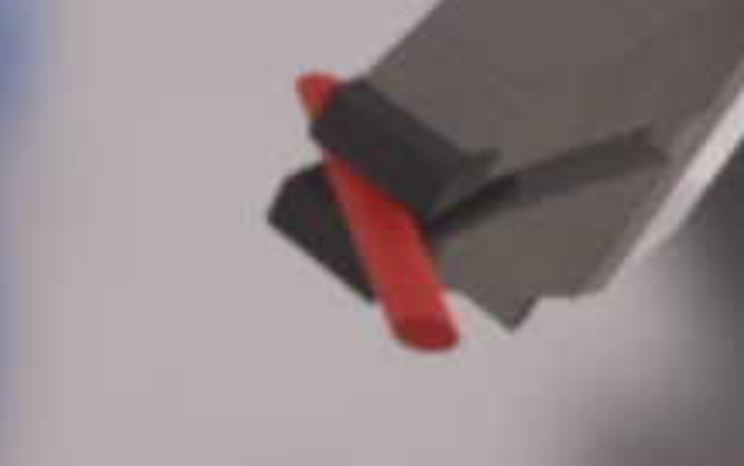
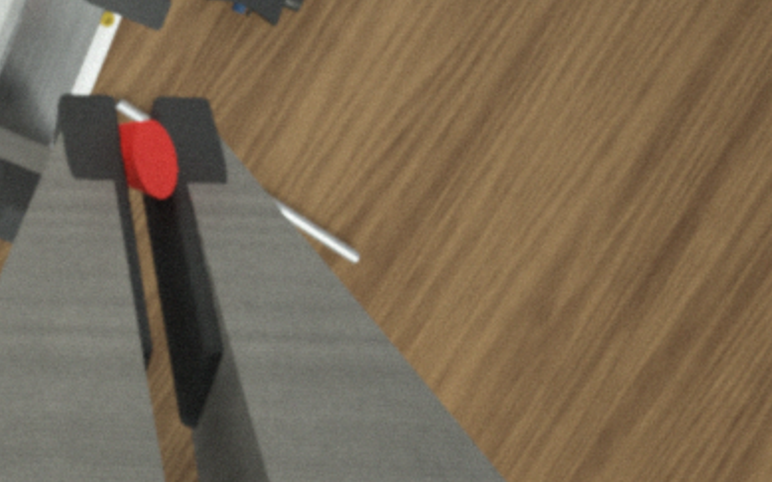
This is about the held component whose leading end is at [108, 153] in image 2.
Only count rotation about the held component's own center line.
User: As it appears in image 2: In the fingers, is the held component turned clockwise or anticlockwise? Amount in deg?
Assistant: anticlockwise, 10°

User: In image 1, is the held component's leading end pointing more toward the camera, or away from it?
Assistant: toward

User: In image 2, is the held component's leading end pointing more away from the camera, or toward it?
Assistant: away

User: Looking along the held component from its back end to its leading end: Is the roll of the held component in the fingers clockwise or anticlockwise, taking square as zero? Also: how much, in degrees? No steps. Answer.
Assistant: anticlockwise, 10°
